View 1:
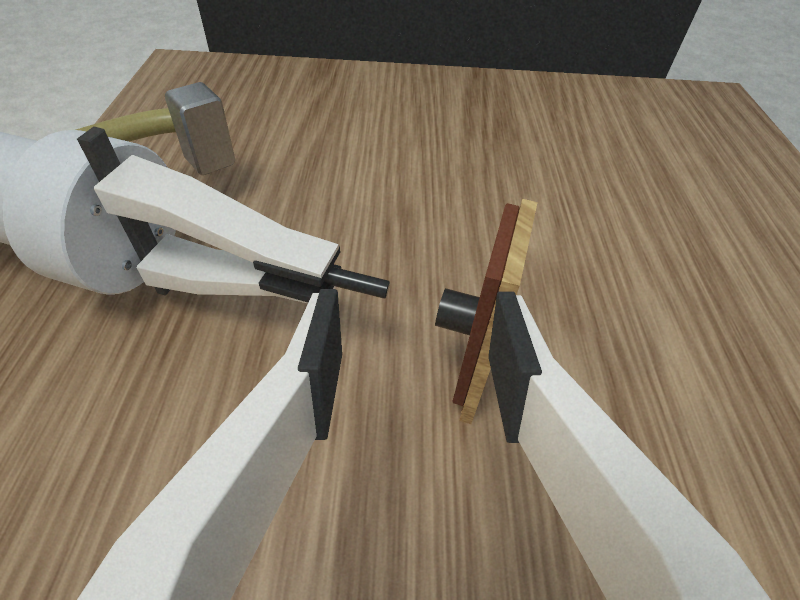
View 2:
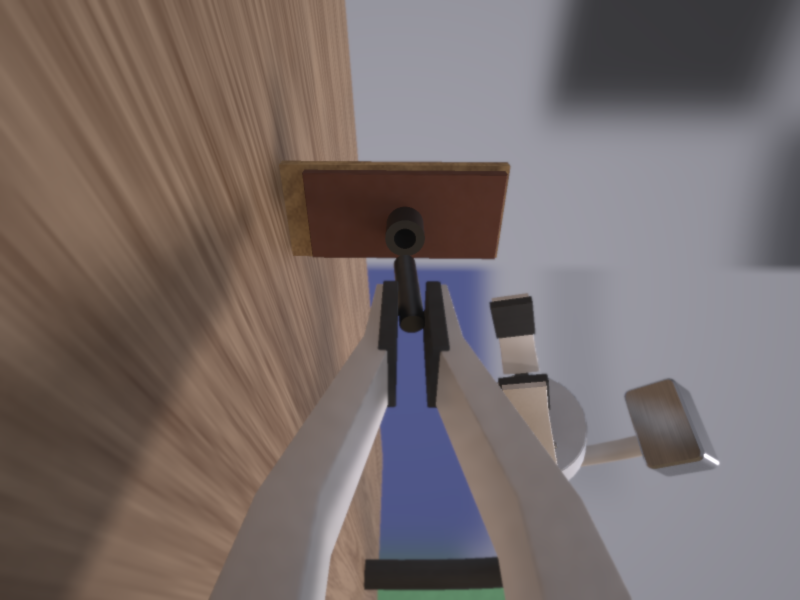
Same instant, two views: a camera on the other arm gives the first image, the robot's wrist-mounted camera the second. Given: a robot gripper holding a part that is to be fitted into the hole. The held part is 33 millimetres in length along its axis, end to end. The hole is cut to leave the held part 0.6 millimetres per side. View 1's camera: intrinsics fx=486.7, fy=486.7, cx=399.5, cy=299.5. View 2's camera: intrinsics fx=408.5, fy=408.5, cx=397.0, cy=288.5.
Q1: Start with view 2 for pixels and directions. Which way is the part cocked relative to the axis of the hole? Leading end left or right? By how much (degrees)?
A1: 4° left
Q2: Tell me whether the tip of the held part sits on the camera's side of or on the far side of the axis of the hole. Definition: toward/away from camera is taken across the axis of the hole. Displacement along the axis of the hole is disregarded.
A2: camera's side
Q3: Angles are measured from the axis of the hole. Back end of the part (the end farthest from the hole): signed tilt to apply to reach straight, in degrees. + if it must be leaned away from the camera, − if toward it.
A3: -5°
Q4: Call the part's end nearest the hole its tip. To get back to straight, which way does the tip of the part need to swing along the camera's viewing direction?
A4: Away from the camera
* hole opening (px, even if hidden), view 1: (440, 307)
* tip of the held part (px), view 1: (388, 290)
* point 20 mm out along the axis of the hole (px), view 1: (395, 294)
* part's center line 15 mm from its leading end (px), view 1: (355, 281)
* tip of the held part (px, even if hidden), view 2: (404, 263)
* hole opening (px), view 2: (405, 238)
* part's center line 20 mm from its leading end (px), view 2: (408, 297)
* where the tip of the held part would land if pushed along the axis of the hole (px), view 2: (404, 235)
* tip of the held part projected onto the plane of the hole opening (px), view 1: (441, 304)
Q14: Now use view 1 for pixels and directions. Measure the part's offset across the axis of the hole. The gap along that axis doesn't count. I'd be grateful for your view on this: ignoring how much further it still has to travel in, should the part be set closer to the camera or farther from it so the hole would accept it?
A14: closer
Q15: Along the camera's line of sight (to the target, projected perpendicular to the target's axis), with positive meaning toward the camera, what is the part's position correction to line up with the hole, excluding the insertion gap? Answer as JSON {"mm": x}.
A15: {"mm": 1.3}
